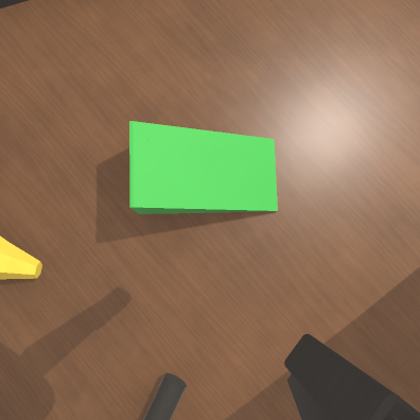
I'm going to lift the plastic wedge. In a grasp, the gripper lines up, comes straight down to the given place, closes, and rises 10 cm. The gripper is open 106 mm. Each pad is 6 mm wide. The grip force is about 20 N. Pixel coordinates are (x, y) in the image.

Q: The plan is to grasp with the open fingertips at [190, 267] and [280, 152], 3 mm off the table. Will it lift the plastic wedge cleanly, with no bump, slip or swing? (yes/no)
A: no
